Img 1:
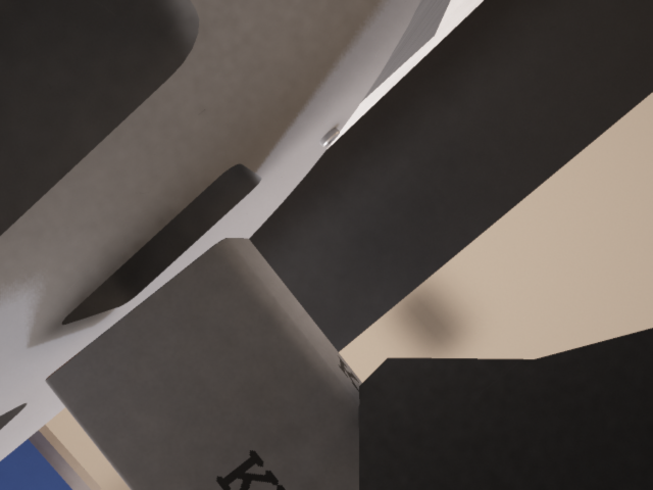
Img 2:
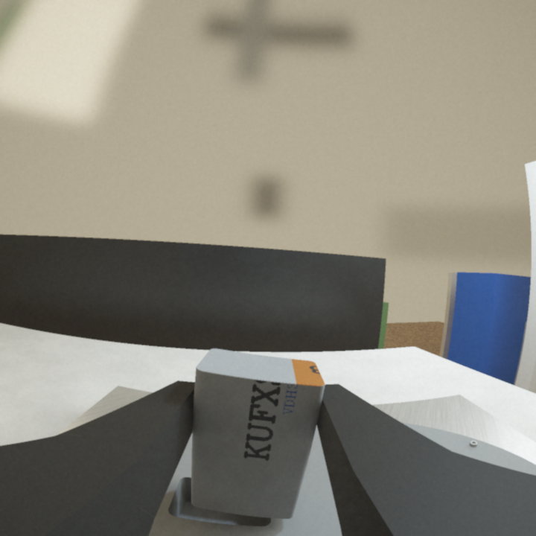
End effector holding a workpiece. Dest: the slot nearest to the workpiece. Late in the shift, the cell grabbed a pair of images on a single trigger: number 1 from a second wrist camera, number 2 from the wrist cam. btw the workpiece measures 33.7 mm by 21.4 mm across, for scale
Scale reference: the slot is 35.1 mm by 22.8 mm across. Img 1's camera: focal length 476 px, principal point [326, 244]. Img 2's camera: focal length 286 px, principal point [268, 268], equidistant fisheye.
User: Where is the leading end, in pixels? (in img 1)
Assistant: [158, 301]
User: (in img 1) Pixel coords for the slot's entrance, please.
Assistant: [173, 243]
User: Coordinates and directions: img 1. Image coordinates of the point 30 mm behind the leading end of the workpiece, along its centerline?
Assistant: [272, 445]
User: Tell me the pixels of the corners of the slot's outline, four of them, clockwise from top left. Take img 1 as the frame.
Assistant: [53, 328], [236, 160], [264, 179], [127, 304]
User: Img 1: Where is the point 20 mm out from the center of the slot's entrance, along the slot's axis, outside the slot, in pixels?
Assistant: [254, 335]
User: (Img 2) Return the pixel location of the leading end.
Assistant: [244, 494]
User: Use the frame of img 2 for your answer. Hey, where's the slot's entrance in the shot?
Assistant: [221, 501]
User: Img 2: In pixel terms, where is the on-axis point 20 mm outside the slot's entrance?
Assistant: [221, 462]
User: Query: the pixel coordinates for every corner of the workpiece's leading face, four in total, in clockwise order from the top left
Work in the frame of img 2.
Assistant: [203, 468], [291, 480], [294, 519], [189, 506]
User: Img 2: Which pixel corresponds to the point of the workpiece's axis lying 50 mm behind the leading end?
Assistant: [261, 369]
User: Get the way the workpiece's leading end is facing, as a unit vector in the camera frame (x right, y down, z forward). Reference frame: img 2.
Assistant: [-0.12, 0.99, -0.01]
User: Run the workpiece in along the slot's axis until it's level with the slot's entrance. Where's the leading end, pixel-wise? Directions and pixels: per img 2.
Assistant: [244, 503]
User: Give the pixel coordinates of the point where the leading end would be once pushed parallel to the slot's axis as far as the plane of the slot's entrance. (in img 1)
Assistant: [136, 276]
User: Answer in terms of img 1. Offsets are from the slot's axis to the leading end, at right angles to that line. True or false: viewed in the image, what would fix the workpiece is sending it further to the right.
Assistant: True
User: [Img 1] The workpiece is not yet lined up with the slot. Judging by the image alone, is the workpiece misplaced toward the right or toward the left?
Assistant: Toward the left
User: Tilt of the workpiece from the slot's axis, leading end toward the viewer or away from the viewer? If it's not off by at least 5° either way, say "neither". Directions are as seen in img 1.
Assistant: neither
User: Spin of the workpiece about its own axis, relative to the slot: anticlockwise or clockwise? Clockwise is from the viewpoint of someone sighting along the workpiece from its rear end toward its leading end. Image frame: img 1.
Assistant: Clockwise
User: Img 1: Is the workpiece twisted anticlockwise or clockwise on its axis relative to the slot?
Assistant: Clockwise
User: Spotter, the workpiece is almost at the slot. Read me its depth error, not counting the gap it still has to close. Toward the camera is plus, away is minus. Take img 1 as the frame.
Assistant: -2.3 mm
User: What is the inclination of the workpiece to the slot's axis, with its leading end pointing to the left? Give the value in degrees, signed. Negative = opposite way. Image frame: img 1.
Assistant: -3
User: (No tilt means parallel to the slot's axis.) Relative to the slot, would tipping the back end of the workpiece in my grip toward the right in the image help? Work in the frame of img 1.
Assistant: Yes
